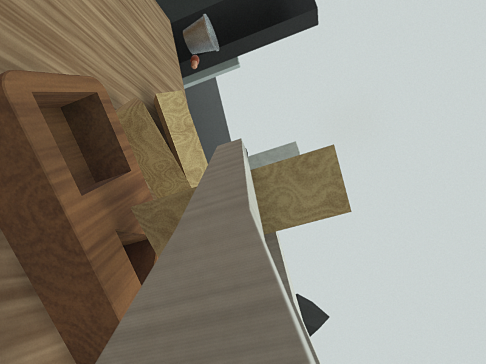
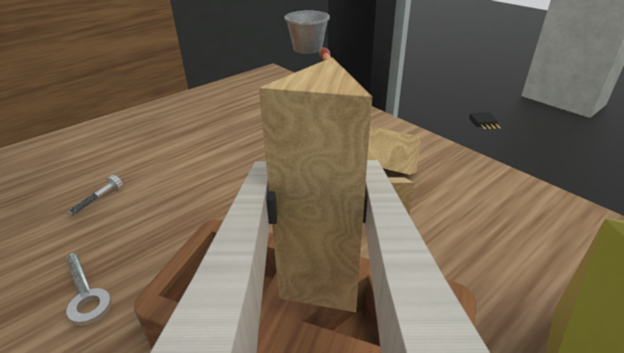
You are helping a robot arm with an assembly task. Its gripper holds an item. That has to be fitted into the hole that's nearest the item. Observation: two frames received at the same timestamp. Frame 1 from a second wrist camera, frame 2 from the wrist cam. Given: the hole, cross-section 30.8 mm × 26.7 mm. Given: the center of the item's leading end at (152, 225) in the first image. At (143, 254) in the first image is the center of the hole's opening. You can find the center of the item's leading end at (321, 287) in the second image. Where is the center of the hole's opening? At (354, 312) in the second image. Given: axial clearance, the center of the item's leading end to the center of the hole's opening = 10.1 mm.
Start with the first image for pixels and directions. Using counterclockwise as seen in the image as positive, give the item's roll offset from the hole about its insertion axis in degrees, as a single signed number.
8.4
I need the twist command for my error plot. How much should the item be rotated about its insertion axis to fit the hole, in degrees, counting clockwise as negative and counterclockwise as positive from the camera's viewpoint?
-8.4°
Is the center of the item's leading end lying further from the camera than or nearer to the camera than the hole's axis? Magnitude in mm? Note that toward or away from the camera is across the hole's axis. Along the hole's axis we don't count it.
Nearer, 5.1 mm
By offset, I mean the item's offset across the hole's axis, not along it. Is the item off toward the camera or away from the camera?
toward the camera
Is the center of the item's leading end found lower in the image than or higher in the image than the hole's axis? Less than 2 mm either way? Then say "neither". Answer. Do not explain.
Higher
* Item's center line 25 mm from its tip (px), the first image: (211, 208)
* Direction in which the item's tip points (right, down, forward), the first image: [-0.94, 0.28, 0.21]
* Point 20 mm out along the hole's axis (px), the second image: (357, 273)
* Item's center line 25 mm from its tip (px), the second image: (321, 232)
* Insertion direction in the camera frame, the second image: [0.02, 0.81, 0.58]
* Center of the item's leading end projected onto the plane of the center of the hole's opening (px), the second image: (321, 306)
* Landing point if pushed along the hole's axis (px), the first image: (130, 231)
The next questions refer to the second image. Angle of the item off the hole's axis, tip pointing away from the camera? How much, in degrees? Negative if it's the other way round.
0.0
